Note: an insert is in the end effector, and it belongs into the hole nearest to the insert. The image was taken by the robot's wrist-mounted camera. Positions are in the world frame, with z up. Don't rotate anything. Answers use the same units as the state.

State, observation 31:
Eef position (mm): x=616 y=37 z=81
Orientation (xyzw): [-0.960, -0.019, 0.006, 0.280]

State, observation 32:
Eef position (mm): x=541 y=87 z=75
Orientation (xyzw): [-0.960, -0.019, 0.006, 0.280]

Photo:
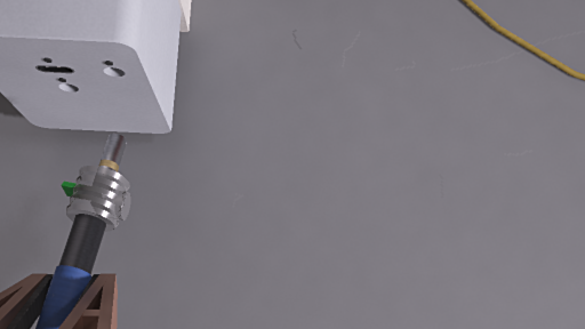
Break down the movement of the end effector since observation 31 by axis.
x=-75 y=50 z=-6
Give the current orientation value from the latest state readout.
[-0.960, -0.019, 0.006, 0.280]
